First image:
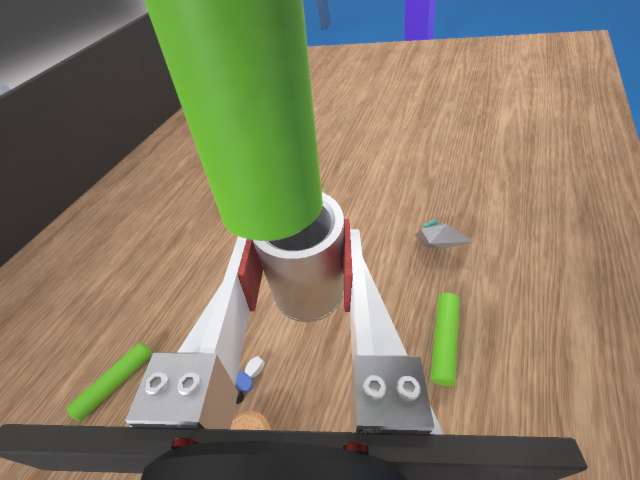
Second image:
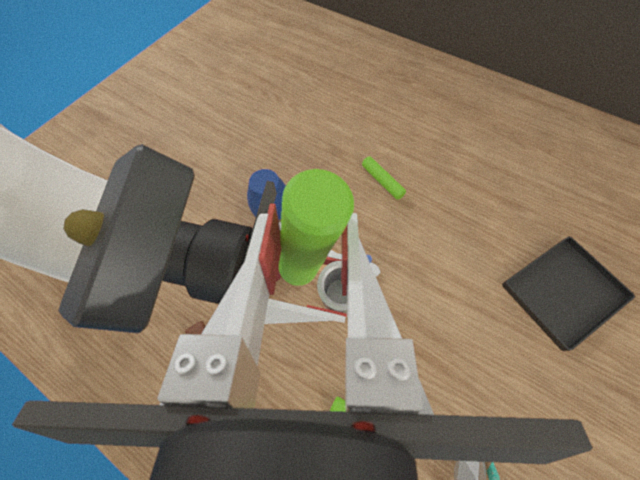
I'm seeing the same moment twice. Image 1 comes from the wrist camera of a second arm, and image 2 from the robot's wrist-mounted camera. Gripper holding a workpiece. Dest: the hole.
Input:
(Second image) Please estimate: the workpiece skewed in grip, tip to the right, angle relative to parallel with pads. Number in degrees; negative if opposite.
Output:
-11.3

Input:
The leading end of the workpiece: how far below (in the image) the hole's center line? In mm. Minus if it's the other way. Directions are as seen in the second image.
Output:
-5.3

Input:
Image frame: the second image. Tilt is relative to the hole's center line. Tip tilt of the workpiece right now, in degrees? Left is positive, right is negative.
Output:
+11.2°

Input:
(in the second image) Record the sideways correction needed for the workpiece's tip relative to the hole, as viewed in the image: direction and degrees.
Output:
Right, 11.2°

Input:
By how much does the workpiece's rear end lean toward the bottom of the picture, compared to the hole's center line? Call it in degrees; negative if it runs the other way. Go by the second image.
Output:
0.5

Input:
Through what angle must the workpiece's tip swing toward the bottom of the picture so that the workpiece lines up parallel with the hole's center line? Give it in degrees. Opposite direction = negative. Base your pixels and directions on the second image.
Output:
0.5
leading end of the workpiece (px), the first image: (274, 214)
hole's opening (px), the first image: (296, 220)
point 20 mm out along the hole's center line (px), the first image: (288, 176)
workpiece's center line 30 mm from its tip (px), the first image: (242, 71)
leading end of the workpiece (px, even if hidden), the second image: (298, 267)
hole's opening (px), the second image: (342, 285)
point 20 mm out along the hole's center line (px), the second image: (342, 279)
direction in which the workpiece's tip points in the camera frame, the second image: [-0.13, 0.30, 0.94]
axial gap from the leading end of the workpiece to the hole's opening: 31.0 mm
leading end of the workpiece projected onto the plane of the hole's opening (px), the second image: (303, 277)
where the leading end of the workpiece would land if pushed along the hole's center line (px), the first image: (291, 284)

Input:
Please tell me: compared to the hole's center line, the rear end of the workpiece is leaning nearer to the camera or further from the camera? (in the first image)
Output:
further

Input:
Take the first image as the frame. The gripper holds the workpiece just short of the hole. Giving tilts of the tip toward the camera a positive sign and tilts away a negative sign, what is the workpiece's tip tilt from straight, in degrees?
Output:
+11.2°
